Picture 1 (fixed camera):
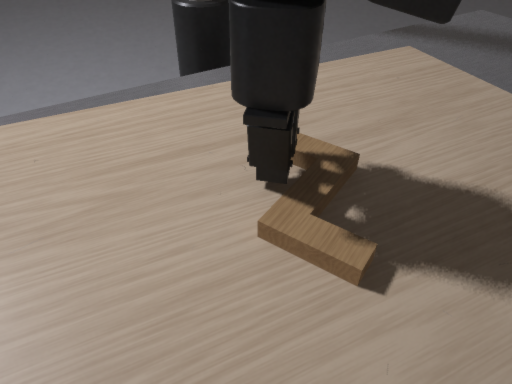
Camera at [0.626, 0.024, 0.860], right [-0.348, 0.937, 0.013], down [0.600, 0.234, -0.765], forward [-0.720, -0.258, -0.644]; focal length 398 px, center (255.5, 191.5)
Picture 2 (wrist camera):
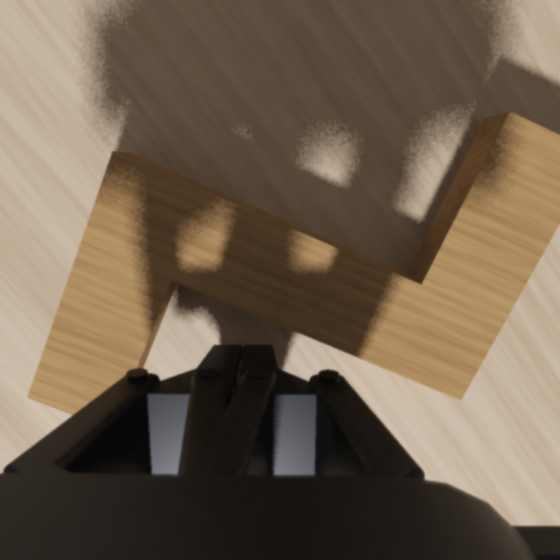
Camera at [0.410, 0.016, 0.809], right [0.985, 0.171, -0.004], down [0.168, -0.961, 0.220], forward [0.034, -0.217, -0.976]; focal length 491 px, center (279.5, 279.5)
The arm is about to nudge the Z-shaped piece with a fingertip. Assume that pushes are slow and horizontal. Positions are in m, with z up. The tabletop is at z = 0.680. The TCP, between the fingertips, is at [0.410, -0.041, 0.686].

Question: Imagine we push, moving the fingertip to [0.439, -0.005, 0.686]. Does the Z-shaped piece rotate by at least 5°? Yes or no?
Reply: Yes

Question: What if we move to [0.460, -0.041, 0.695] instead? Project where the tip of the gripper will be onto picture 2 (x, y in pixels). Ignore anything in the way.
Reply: [434, 429]

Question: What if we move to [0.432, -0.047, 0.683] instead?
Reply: [320, 410]

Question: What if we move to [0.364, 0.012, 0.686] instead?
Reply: [90, 152]
